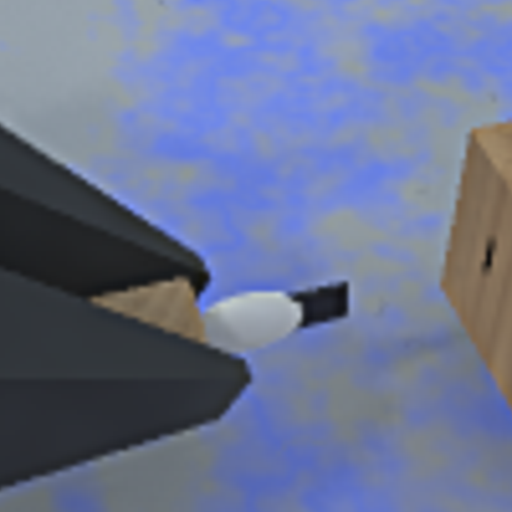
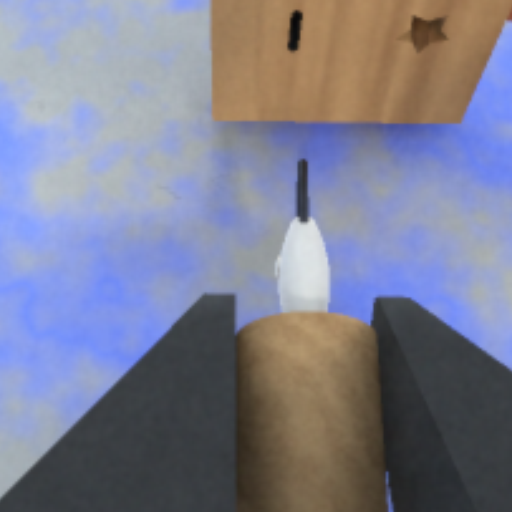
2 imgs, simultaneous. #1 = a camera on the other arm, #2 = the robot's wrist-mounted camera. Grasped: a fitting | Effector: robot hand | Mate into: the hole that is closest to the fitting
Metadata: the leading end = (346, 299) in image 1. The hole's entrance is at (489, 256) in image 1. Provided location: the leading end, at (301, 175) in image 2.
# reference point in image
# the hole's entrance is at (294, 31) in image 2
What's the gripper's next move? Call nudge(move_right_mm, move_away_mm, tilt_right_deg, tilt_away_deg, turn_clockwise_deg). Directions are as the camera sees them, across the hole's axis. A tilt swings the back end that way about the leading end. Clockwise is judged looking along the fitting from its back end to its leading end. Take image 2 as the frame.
nudge(-0.5, -1.7, 0, 0, 3)

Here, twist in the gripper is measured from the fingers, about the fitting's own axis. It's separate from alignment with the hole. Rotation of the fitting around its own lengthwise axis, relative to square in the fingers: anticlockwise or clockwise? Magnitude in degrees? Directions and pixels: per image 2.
3° anticlockwise

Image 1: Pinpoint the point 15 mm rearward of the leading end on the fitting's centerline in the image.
(253, 321)

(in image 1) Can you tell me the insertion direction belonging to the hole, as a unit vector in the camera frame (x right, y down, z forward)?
[0.95, -0.20, 0.22]

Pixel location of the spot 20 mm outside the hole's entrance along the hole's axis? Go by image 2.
(297, 143)

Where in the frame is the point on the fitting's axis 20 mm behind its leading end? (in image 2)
(304, 309)

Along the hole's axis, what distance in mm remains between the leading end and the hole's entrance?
24 mm

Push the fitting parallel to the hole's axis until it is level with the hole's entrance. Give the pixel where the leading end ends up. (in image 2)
(298, 40)

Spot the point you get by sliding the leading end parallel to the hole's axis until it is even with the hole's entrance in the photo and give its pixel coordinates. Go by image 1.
(489, 265)
